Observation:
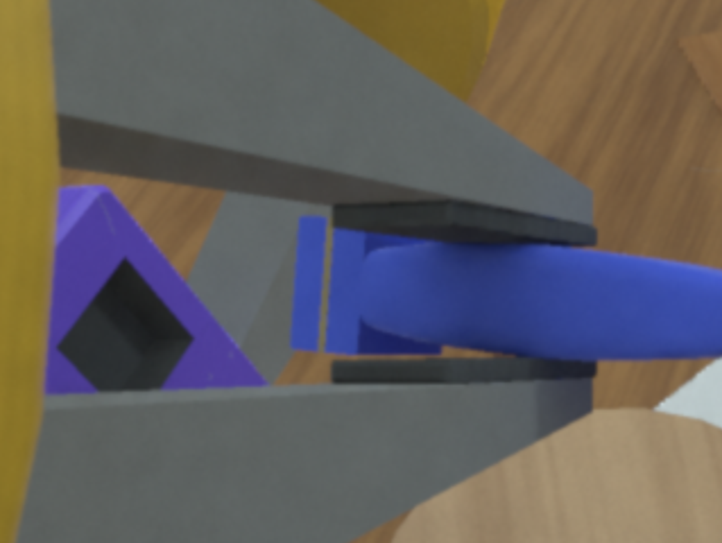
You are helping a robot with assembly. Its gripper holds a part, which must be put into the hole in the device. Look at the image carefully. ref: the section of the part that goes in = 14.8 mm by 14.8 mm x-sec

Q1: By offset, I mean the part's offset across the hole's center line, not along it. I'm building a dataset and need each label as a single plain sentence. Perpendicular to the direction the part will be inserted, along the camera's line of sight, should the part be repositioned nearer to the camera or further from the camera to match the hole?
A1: It should be repositioned further from the camera.
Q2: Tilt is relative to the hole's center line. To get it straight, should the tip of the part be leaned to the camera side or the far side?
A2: Lean it 3° to the camera side.
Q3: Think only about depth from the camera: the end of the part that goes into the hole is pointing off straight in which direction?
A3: Away from the camera
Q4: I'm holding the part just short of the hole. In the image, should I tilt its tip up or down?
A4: Down
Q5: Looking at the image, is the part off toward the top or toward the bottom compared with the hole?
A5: It's off toward the top of the image.
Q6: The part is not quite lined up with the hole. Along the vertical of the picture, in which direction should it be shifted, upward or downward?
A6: Downward
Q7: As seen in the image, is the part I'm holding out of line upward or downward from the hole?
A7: upward
